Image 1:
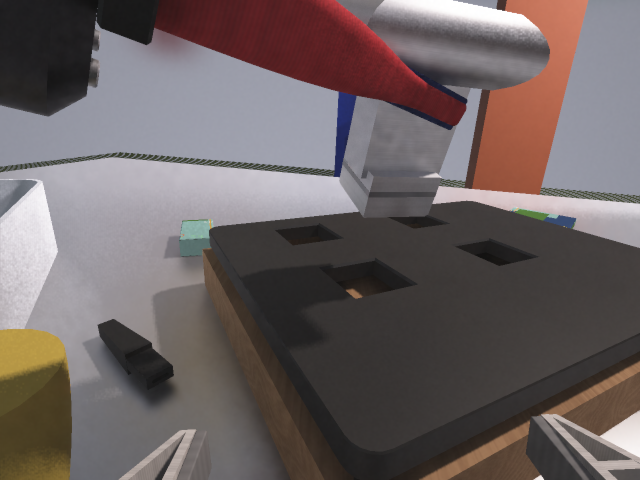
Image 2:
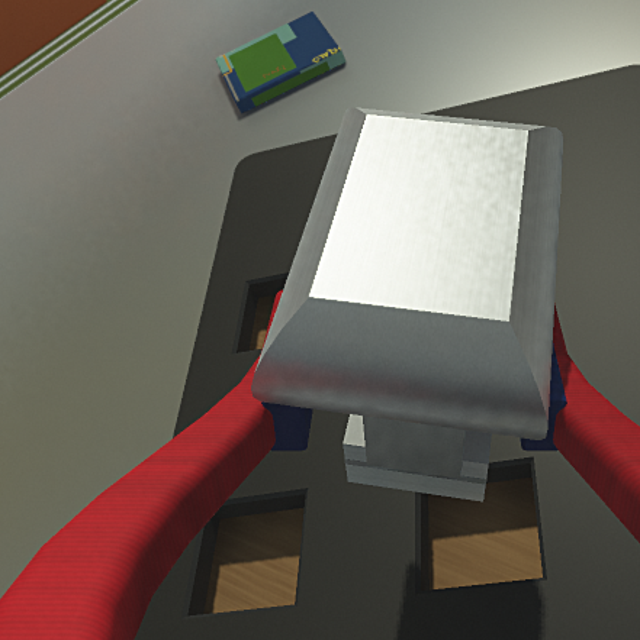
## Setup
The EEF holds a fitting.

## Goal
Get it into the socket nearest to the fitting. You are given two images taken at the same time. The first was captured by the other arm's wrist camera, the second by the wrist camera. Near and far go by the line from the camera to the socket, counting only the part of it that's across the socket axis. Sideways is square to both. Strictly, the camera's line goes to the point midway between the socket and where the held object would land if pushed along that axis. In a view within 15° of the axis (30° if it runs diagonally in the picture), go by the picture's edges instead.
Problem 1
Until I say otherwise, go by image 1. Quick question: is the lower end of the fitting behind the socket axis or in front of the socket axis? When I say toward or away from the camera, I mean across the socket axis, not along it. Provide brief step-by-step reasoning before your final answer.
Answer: Image 1: lower end at (380, 199), socket at (366, 275)
Image 2: lower end at (425, 435), socket at (476, 522)
Let g be the gap along the axis, d the offset away from image 1's camera, and s the offset to the right in image 1
s ≈ 2.8 mm
In image 1 it looks 29.8 mm out along the axis: 0.91 g + 0.42 d = 29.8
In image 2 it looks 19.9 mm out along the axis: 0.46 g + 0.78 d + 0.44 s = 19.9
Solving: g = 29.8 mm, d = 6.3 mm
Final answer: Behind
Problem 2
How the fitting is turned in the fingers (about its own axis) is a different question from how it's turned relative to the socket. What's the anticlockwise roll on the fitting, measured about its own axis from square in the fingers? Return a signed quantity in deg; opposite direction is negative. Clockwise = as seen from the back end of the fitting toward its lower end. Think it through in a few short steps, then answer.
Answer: Across its lower end, its midline runs from (351, 200) to (408, 199)
Square in the fingers, that would run from (353, 202) to (406, 197)
So it's rolled about 9° clockwise
Final answer: -9
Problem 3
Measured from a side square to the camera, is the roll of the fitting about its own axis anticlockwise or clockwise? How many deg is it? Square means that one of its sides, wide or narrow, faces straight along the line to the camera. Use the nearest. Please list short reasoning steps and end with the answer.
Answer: Across its lower end, its midline runs from (351, 200) to (408, 199)
Square to the camera, that would run from (349, 191) to (412, 208)
So it's rolled about 32° anticlockwise
Final answer: Anticlockwise, 32 deg
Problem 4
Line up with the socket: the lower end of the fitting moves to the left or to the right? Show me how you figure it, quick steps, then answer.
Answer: Lower end at (380, 199), socket at (366, 275)
Gap along the axis ≈ 29.9 mm
Pushed straight in, it lands at (374, 269)
Its miss has a component of 6.8 px to the right
Scale that way ≈ 2.46 px/mm
Offset = 6.8 / 2.46 = 2.8 mm
Final answer: Left
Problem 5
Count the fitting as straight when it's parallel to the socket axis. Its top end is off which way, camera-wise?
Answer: Toward the camera.
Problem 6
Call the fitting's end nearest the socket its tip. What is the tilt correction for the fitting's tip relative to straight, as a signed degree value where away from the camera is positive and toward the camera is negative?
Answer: -14°
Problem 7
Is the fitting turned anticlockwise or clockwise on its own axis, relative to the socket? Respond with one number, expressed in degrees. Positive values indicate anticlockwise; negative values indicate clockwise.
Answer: -9
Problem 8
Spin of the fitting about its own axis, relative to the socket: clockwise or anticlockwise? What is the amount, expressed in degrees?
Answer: Clockwise, 9 deg
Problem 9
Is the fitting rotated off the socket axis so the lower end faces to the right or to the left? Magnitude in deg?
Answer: Left, 9 deg
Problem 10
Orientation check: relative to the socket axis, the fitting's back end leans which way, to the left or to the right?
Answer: Right
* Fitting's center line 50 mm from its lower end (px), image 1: (421, 59)
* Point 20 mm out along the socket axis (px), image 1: (370, 228)
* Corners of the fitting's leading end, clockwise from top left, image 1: (340, 184), (395, 185), (424, 216), (363, 217)
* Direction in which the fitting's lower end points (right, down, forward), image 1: [-0.15, 0.81, 0.56]
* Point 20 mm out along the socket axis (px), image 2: (454, 482)
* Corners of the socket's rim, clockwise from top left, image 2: (419, 476), (529, 461), (541, 575), (419, 589)
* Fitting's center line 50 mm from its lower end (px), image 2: (428, 276)
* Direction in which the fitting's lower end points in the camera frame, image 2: [0.00, 0.67, 0.74]
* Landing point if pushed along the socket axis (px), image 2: (460, 499)
